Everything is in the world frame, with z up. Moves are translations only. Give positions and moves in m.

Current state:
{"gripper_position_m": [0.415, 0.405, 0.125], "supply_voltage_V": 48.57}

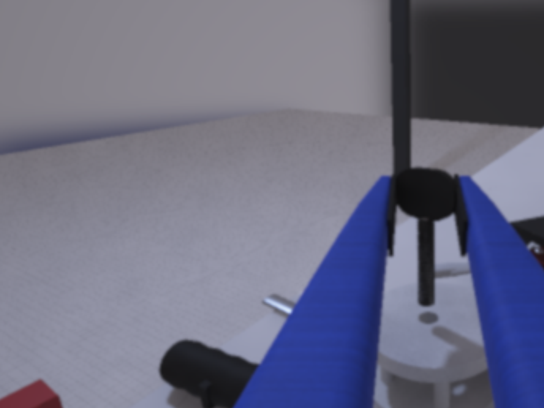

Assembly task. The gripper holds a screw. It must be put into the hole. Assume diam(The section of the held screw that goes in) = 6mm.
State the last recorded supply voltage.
48.57 V
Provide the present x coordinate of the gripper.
0.415 m
